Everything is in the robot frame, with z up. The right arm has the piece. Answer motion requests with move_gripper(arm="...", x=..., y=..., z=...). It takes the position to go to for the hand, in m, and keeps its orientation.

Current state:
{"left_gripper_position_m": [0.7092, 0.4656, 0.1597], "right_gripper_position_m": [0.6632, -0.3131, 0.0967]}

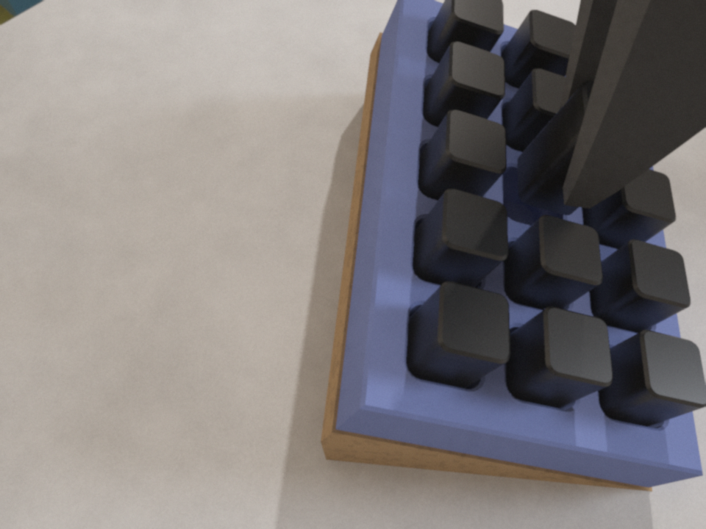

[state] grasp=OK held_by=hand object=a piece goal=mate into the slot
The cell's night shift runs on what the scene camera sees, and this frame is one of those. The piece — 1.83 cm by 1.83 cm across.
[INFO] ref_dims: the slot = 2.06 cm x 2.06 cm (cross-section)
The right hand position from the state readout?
[0.6632, -0.3131, 0.0967]
